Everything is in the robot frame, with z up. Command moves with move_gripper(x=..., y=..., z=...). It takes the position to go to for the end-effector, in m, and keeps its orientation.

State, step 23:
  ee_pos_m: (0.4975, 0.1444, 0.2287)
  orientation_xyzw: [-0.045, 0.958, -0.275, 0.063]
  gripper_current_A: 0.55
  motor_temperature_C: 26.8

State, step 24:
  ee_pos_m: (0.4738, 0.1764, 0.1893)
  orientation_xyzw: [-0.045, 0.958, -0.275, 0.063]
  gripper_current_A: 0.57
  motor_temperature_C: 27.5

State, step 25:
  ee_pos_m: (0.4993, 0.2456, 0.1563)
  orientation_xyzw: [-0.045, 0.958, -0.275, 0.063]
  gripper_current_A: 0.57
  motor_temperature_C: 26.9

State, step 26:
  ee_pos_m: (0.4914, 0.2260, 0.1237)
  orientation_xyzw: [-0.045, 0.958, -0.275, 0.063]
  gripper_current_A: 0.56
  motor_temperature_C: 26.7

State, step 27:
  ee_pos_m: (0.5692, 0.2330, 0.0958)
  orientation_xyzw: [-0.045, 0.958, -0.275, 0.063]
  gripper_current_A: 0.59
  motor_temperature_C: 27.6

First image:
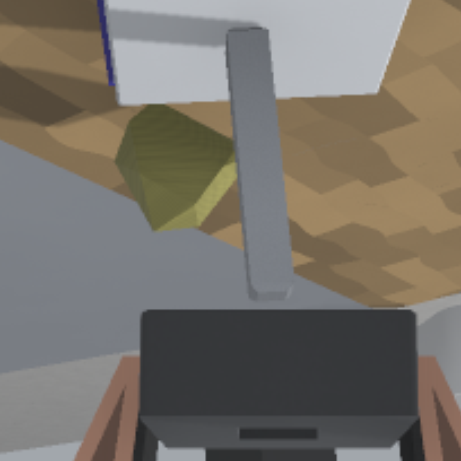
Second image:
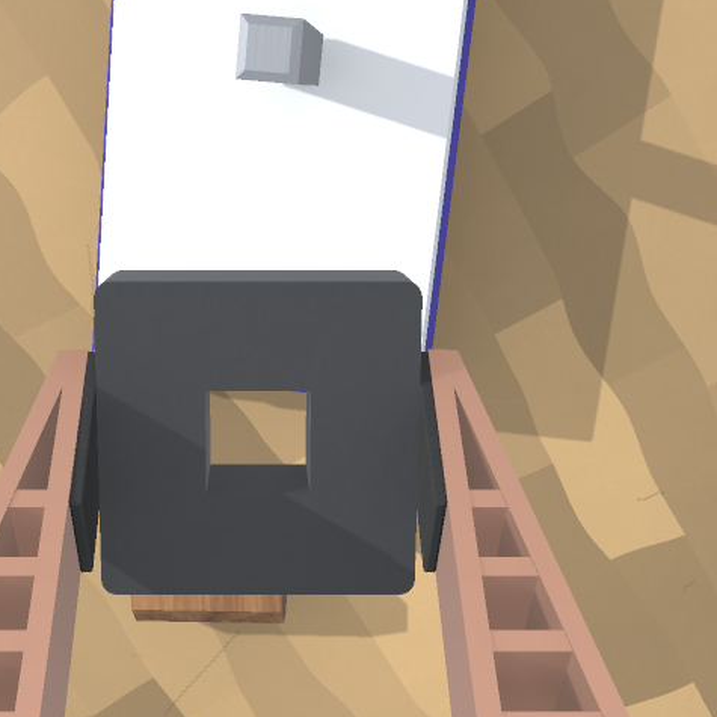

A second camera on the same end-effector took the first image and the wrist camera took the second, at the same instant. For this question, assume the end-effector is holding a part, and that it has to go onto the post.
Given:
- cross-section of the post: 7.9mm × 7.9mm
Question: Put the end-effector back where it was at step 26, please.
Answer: move_gripper(x=0.4914, y=0.2260, z=0.1237)
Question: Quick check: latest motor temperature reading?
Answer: 27.6 C
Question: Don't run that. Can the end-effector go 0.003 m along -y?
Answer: move_gripper(x=0.5692, y=0.2300, z=0.0958)
